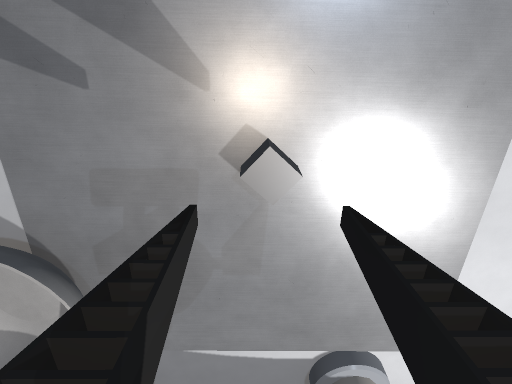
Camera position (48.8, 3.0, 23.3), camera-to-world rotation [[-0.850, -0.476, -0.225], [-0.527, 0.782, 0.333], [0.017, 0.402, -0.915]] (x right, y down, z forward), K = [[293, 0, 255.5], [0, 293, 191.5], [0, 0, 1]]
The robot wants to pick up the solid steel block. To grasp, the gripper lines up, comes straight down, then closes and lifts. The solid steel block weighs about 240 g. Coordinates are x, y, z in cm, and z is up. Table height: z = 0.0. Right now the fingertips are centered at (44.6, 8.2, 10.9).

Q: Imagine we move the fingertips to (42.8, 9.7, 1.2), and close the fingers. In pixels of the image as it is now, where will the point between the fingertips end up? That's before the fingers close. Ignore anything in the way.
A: (270, 183)

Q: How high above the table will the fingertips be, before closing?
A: 1.2 cm

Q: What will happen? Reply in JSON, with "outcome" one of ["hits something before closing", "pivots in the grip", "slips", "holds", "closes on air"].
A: {"outcome": "slips"}
